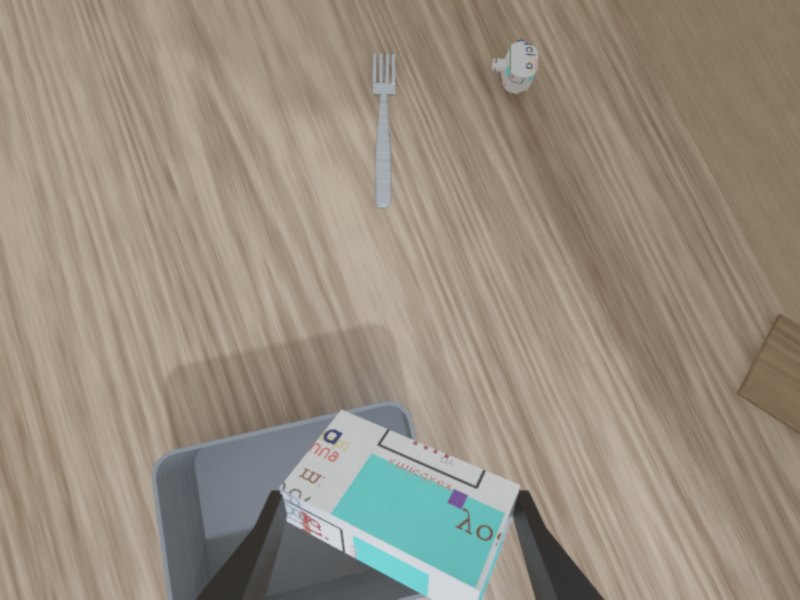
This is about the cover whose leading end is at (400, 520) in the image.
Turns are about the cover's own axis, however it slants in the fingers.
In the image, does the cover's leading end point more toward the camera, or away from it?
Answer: Away
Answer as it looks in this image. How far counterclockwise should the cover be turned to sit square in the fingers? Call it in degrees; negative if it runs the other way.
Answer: 28
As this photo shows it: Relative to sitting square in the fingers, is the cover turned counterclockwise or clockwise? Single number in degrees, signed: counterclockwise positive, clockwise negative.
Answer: -28
